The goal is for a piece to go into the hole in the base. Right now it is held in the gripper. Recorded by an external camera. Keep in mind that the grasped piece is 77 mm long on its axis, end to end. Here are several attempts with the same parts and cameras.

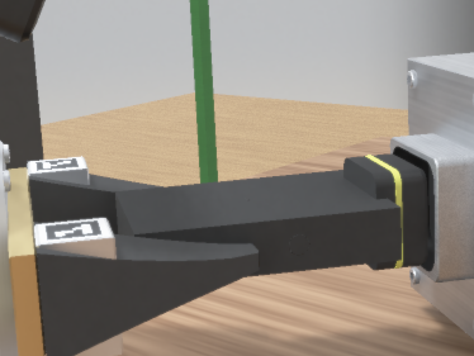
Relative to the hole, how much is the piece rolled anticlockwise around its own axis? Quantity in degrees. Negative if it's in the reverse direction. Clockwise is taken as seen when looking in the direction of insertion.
0

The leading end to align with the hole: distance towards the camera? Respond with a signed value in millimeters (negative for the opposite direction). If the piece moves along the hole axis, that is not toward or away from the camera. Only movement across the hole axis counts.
0.0
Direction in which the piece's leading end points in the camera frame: [0.99, -0.09, 0.12]

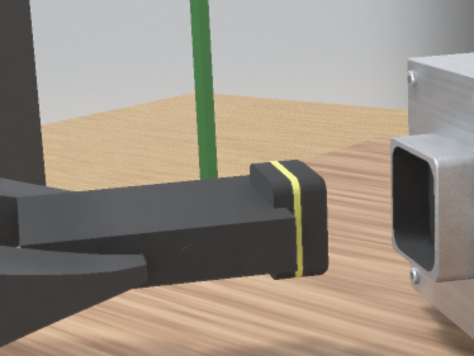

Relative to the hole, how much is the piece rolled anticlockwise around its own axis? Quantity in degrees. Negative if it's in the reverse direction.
-1

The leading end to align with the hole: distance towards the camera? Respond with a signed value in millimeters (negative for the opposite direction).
-2.2
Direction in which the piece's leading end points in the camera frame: [0.99, -0.09, 0.12]

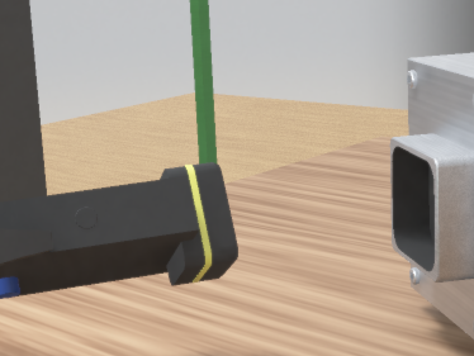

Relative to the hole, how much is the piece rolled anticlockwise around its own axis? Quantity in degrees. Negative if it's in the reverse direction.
30

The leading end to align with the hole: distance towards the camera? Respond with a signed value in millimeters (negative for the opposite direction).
-2.9
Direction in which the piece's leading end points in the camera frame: [0.97, -0.14, 0.18]

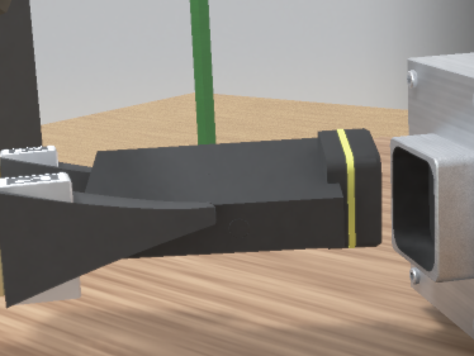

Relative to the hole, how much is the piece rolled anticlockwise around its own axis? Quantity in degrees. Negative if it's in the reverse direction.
-8

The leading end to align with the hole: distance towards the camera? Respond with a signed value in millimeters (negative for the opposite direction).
0.2
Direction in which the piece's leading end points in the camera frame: [1.00, -0.06, -0.08]

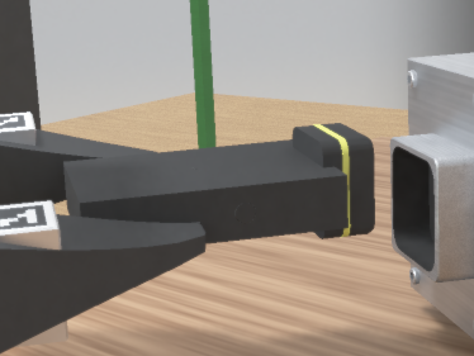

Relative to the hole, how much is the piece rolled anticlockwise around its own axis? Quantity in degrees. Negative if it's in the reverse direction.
-1

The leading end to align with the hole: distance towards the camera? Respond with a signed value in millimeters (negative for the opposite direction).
1.3
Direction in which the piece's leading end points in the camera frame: [0.98, -0.10, 0.15]

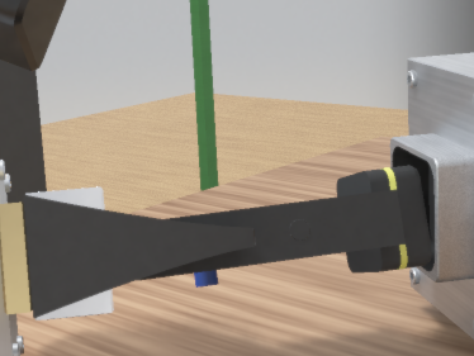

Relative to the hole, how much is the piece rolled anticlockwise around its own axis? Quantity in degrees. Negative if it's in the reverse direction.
18

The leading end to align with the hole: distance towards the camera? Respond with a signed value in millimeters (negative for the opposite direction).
-0.4
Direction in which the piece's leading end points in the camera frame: [0.98, -0.12, 0.17]

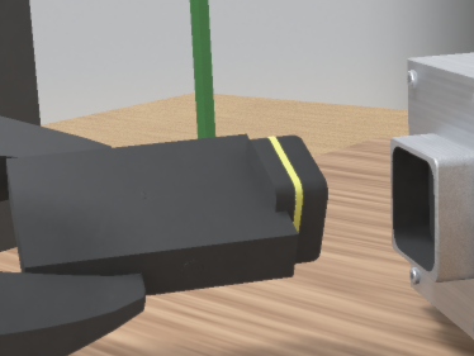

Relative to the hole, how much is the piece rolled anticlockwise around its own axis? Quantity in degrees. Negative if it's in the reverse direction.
-23

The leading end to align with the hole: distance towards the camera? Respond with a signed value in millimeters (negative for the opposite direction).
-2.2
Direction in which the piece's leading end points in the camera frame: [0.98, -0.10, 0.18]
